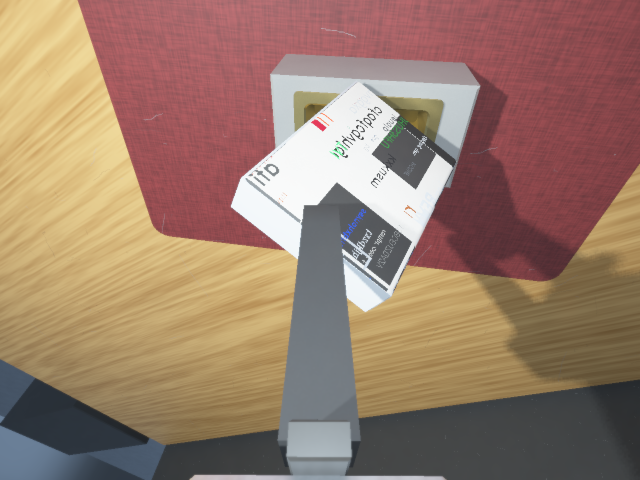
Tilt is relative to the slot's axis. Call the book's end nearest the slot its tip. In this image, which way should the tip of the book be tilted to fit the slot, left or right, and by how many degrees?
Left, 22 degrees
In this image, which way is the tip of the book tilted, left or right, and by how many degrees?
Right, 22 degrees
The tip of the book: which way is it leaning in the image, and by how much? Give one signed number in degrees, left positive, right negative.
-22°
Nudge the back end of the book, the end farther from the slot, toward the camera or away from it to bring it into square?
Toward the camera
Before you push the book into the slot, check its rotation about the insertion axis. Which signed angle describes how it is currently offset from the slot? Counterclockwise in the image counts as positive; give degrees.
-27°
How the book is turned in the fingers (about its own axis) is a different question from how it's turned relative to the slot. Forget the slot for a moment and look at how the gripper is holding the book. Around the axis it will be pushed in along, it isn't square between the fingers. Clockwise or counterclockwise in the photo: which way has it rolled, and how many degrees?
clockwise, 26 degrees
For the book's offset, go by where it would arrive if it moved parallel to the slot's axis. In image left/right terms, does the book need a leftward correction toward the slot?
Yes
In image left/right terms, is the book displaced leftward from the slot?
No
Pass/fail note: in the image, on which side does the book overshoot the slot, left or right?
Right
